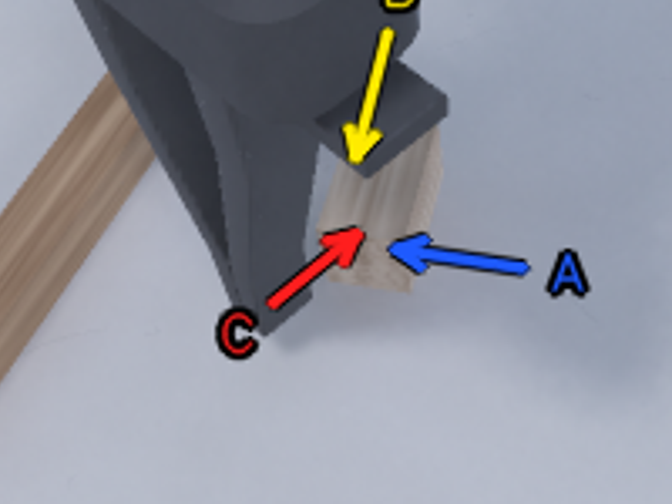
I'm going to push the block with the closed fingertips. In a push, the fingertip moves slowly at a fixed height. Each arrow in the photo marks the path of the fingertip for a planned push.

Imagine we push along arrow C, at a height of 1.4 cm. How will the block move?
It slides along with almost no turn.
